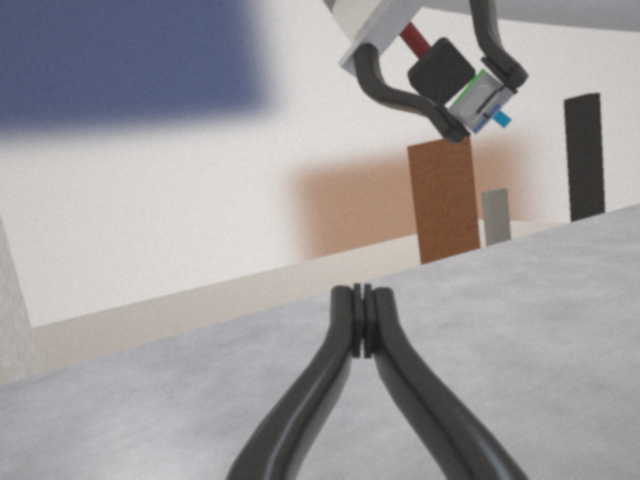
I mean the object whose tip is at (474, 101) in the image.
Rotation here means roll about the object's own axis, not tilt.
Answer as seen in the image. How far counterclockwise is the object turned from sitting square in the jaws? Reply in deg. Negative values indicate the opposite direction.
6

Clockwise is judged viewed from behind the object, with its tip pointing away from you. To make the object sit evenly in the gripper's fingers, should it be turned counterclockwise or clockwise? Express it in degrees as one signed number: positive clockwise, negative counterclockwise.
-6
